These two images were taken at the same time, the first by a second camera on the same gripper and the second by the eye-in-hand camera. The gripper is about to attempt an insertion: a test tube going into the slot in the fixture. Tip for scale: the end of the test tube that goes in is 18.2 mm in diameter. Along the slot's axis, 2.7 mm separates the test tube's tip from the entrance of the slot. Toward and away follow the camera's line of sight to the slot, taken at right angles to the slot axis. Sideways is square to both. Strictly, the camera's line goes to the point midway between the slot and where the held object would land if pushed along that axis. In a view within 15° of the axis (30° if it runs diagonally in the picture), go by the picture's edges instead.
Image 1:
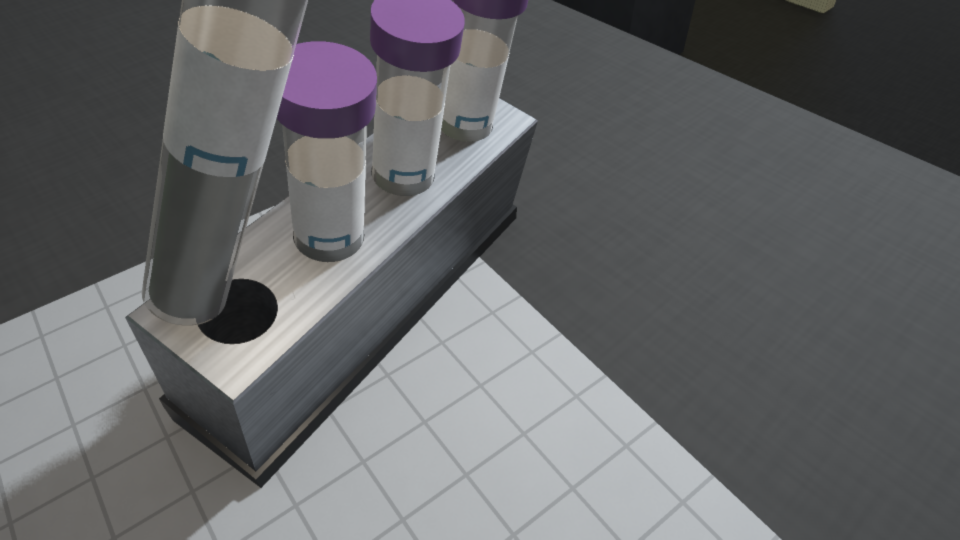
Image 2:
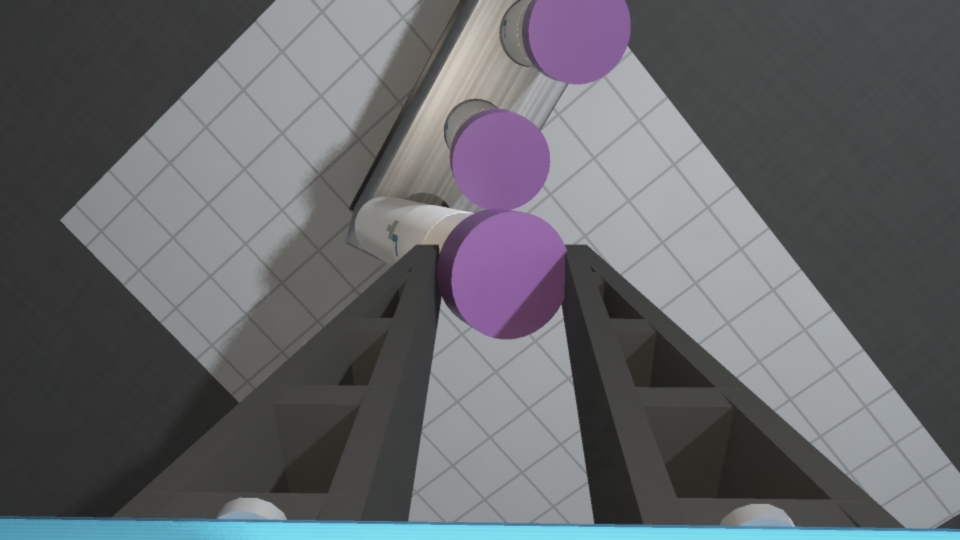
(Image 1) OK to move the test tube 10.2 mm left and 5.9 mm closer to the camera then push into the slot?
No. That move goes the wrong way. Swing the test tube's tail end 18 deg left, pivoting on its tip. Shift the test tube 10.2 mm right and 5.9 mm closer to the camera. Then push it straight in.
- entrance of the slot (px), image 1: (237, 310)
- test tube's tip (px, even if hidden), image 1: (184, 297)
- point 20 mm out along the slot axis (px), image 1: (224, 260)
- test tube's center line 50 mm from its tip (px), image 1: (219, 129)
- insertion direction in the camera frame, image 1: [-0.16, 0.59, 0.79]
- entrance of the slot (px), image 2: (423, 222)
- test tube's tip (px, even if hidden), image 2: (384, 226)
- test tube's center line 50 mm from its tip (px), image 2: (434, 245)
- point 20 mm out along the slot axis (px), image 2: (425, 241)
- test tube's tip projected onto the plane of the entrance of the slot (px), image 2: (384, 223)
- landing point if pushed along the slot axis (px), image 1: (186, 303)
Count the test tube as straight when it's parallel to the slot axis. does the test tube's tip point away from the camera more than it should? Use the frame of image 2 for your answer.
yes
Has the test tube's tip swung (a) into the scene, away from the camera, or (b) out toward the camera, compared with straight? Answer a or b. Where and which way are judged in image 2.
a
